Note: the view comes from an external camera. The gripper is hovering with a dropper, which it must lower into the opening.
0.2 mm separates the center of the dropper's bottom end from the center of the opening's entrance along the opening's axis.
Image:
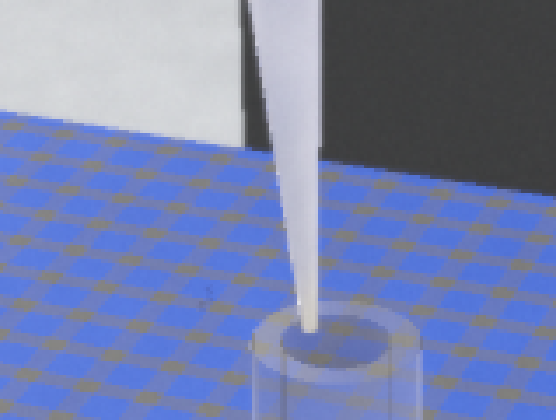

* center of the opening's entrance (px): (336, 341)
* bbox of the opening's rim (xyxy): [280, 314, 391, 368]
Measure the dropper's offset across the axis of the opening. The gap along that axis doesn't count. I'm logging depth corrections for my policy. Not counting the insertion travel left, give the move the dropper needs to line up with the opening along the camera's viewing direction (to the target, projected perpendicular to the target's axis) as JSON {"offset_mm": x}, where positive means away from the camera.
{"offset_mm": -2}
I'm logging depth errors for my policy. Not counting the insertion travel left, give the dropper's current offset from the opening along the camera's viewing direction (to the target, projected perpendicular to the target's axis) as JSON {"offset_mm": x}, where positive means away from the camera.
{"offset_mm": 2}
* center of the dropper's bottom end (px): (309, 328)
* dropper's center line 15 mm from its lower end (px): (296, 156)
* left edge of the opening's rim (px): (280, 340)
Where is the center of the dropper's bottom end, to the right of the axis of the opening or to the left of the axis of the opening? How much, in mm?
2 mm left
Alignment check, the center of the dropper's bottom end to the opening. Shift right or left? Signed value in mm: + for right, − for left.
2
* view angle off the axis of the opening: 61 degrees
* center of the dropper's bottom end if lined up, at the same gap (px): (336, 338)
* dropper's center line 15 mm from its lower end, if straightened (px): (307, 155)
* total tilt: 3 degrees
